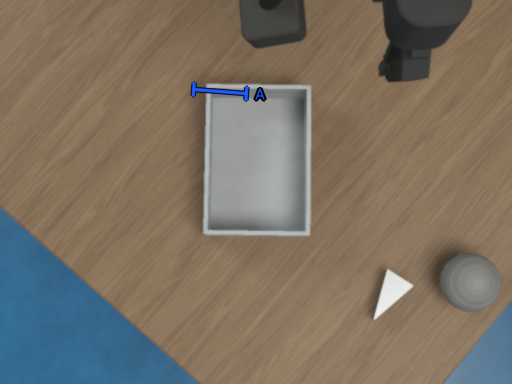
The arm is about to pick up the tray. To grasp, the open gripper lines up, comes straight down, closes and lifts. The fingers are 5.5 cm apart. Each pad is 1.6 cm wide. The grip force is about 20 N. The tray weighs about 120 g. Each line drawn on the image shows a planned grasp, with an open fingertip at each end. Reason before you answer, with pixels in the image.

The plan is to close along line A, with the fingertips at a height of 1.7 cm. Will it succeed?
Open fingertips: (193, 89) and (246, 93)
Way in: a finger hits the tray at (246, 88).
Answer: No.
